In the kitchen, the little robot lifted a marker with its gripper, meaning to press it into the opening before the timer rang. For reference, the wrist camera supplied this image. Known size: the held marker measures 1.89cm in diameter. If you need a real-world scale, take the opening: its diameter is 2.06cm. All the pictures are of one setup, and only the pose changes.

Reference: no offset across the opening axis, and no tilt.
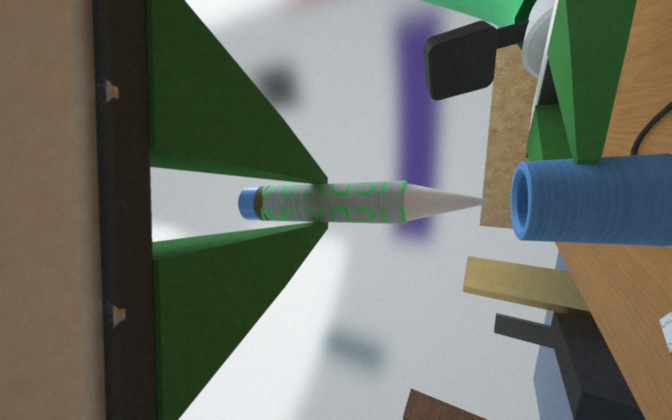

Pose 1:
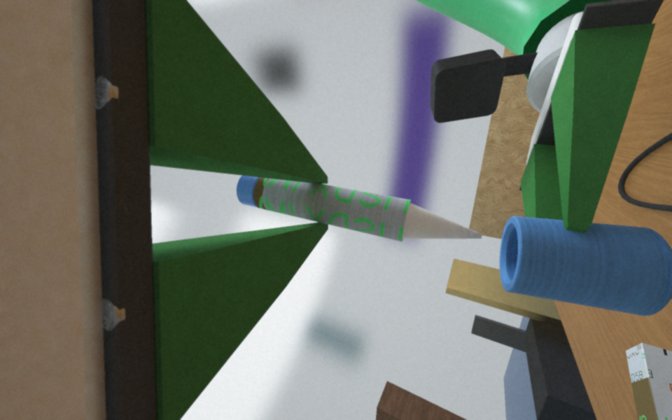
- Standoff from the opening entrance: 10 mm

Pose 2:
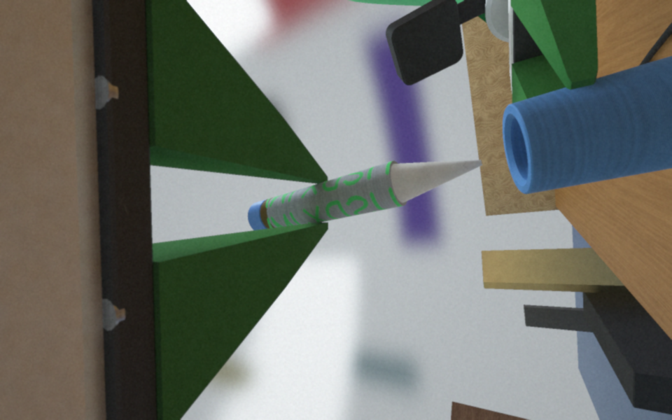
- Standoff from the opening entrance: 10 mm
